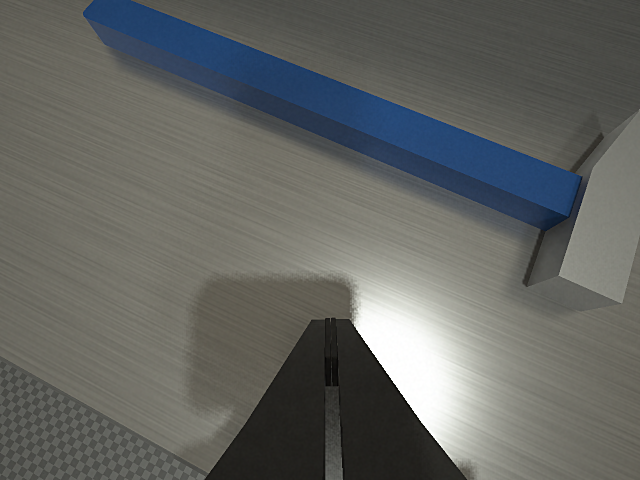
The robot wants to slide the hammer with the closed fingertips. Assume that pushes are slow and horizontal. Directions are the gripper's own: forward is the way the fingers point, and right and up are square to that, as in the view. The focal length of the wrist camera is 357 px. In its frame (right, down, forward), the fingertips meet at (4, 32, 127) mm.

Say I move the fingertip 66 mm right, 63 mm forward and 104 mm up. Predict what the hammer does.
It slides, and turns clockwise by about 50° (seen from above).

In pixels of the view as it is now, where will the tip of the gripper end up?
(468, 53)
